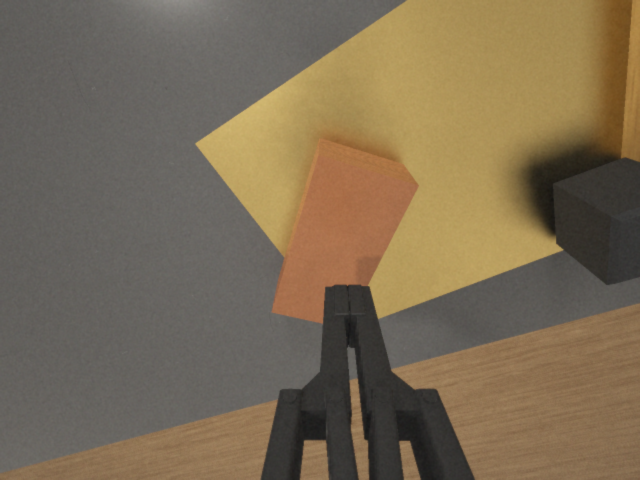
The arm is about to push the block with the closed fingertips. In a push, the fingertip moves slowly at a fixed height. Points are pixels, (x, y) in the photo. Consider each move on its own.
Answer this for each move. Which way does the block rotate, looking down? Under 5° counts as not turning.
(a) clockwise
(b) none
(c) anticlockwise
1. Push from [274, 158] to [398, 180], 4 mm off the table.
a
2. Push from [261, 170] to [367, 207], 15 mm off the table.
a
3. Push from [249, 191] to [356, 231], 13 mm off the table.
a
